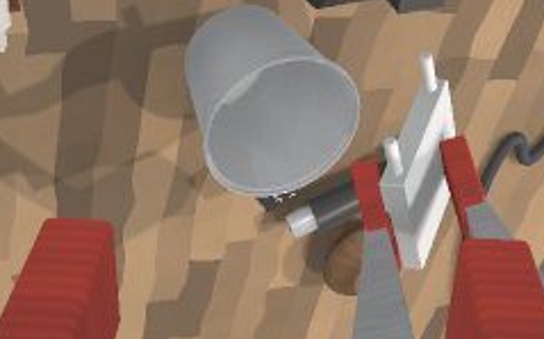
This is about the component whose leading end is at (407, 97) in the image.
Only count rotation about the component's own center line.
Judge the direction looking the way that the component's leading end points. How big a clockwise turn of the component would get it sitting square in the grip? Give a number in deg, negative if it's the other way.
28

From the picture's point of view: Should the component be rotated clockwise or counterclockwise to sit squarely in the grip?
Counterclockwise

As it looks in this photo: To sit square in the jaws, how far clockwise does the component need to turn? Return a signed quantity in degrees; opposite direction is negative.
-28

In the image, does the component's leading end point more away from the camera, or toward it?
Toward

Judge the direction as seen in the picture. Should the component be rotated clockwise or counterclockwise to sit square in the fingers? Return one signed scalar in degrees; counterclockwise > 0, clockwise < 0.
28
